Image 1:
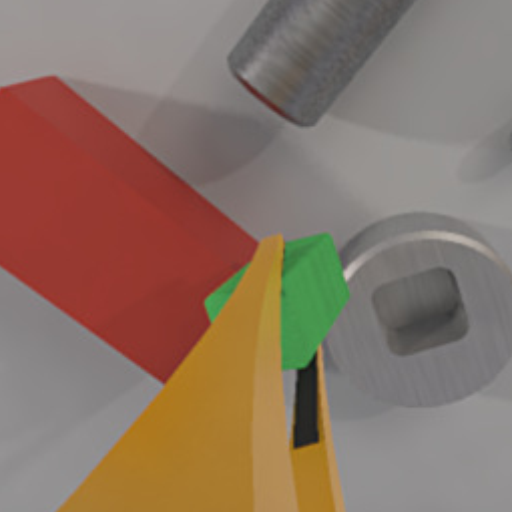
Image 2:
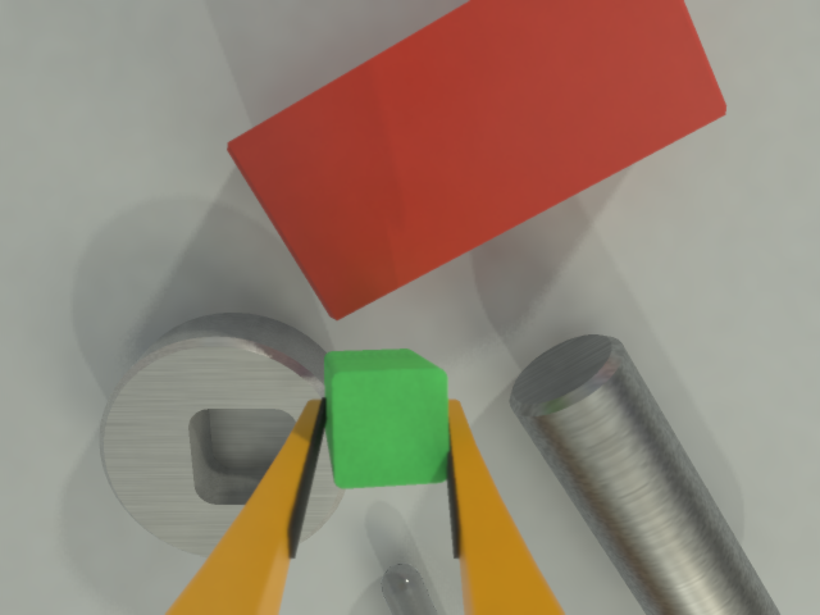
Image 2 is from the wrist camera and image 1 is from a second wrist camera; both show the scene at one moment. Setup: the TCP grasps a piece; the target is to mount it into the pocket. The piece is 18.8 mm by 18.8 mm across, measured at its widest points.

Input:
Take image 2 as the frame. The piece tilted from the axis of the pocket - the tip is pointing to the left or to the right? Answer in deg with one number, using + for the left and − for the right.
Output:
3.5

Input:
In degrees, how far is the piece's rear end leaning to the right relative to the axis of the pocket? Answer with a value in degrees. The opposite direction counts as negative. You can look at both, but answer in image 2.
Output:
3.5

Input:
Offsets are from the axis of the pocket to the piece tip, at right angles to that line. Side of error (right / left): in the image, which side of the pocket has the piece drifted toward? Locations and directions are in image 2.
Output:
Right

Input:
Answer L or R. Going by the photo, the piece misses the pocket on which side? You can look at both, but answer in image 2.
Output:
R

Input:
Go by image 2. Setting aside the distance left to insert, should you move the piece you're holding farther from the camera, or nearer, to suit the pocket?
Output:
Farther

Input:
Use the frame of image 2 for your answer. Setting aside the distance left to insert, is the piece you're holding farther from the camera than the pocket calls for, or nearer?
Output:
Nearer

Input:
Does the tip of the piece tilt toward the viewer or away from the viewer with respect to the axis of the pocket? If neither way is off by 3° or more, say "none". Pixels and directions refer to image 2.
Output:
Away

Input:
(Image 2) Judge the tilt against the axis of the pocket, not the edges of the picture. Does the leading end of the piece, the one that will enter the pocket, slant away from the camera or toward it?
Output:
away
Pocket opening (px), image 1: (420, 312)
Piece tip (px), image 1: (308, 272)
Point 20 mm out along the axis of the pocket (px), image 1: (433, 348)
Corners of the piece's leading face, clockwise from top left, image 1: (265, 246), (330, 231), (352, 299), (287, 311)
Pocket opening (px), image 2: (245, 457)
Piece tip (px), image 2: (370, 395)
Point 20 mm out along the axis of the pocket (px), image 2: (225, 504)
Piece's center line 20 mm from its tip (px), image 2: (381, 412)
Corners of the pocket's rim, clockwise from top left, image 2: (186, 409), (296, 409), (301, 504), (196, 504)
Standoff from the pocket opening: 18 mm
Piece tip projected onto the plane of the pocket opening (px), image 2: (374, 361)
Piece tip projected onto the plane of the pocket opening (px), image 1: (308, 246)

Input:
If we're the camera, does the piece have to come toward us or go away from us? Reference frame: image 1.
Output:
away from us
